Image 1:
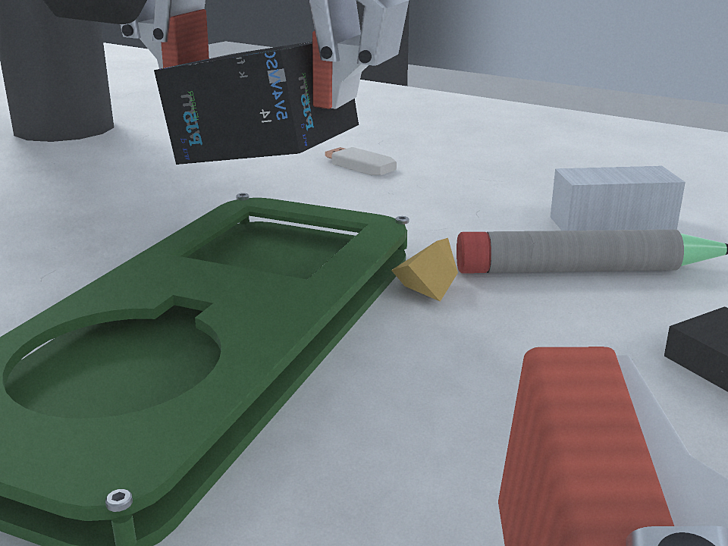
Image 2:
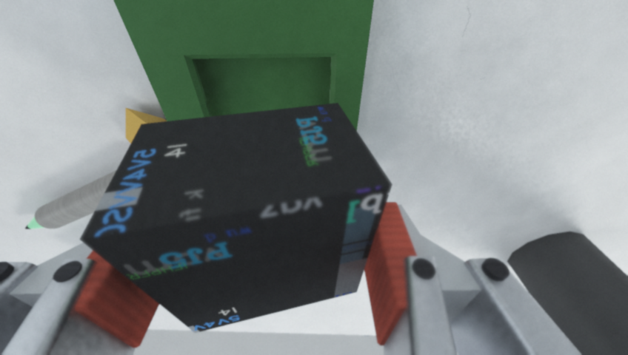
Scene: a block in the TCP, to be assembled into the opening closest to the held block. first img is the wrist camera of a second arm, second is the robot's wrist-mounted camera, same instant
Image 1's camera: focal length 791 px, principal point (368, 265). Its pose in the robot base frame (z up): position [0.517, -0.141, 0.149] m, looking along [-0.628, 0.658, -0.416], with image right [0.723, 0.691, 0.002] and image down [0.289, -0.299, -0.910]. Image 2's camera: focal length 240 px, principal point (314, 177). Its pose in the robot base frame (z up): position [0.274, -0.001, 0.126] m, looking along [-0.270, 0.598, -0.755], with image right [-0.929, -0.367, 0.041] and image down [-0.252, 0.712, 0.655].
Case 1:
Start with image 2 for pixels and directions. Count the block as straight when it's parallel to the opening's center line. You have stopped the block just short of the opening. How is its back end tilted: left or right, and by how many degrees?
Right, 11°
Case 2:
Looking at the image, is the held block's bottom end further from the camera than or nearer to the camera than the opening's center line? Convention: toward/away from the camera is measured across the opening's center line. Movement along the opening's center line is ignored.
further
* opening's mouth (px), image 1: (274, 238)
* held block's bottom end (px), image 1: (271, 144)
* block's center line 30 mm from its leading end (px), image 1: (256, 70)
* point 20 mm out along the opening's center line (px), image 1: (271, 194)
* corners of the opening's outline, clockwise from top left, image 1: (177, 253), (248, 207), (363, 224), (305, 276)
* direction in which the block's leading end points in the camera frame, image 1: [0.16, 0.94, 0.30]
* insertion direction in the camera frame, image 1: [0.00, 0.91, 0.42]
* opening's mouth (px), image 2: (270, 122)
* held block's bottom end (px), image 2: (260, 180)
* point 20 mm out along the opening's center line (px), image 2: (265, 144)
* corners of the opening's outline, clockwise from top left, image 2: (190, 60), (332, 58), (327, 167), (225, 170)
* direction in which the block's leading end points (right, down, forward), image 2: [-0.23, -0.67, 0.70]
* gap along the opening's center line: 42 mm
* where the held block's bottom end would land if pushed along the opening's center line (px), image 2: (271, 126)
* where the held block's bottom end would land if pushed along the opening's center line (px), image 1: (275, 237)
